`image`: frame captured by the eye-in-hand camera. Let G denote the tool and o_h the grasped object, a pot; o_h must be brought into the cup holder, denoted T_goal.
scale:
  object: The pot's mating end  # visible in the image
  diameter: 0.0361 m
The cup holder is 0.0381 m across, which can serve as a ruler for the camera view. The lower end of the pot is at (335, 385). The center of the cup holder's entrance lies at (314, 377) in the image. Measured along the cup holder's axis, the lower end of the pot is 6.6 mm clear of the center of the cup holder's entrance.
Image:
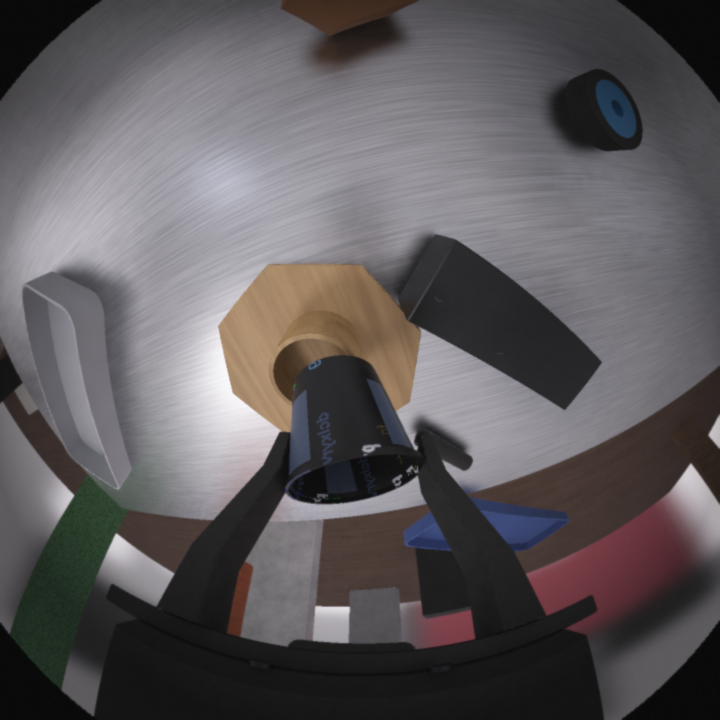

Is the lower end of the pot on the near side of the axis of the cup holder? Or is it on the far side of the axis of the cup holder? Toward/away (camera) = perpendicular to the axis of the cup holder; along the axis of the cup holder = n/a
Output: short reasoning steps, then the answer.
Leading end at (335, 385), cup holder at (314, 377)
Gap along the axis ≈ 6.6 mm
Pushed straight in, it lands at (337, 377)
Its miss has a component of 4.6 px to the near side
Scale that way ≈ 1.87 px/mm
Offset = 4.6 / 1.87 = 2.5 mm
Answer: near side

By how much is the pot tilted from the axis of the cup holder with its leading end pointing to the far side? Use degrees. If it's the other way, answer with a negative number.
-14

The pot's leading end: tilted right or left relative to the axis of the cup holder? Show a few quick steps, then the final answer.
Leading end at (335, 385)
30 mm back along its center line: (349, 449)
If it were straight, that would be at (329, 435)
The difference has a component of 23.4 px right
At about 2.86 px/mm, that's 23.4 / 2.86 = 8.2 mm
Its rear end leans asin(8.2 / 30) = 16° that way, so its leading end points left
Answer: left
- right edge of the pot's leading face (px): (375, 385)
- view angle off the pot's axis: 52°
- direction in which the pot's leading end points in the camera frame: [-0.21, -0.71, 0.67]
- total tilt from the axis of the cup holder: 21°
